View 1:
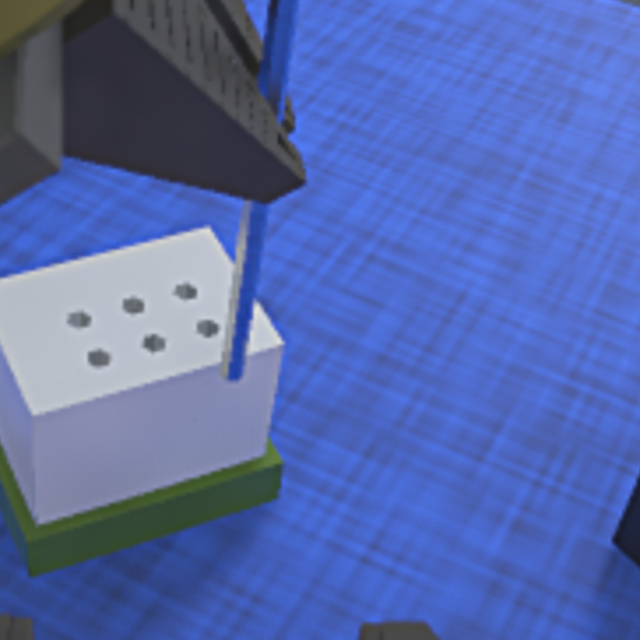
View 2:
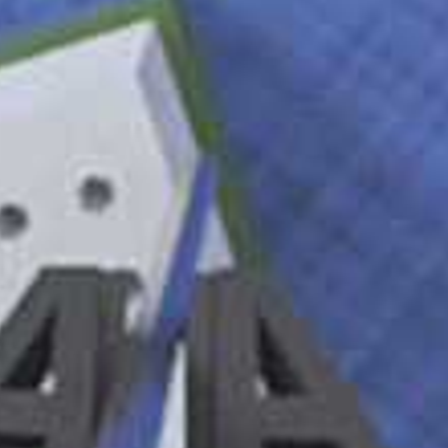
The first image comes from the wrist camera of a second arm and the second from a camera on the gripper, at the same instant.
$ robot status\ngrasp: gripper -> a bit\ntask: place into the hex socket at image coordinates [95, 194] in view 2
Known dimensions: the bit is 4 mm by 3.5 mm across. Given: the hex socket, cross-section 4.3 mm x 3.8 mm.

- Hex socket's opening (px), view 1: (207, 328)
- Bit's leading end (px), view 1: (231, 374)
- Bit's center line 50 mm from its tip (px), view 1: (267, 125)
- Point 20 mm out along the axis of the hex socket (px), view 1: (217, 241)
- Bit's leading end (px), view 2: (199, 169)
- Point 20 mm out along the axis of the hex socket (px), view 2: (74, 258)
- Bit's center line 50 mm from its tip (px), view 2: (153, 349)
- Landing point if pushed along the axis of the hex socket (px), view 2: (199, 169)
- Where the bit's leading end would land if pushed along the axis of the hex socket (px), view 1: (231, 375)
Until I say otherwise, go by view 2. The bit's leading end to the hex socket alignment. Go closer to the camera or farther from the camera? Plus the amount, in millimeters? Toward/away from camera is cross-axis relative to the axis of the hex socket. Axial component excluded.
Farther, 5.1 mm
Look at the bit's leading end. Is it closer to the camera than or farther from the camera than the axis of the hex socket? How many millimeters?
Closer, 5.1 mm
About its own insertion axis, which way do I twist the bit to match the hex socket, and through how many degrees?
Counterclockwise, through 19 degrees.
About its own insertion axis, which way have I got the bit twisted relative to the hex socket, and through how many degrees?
Clockwise, through 19 degrees.
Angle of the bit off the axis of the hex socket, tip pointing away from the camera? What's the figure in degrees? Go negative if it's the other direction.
0
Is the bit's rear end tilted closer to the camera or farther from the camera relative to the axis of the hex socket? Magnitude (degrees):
0 deg
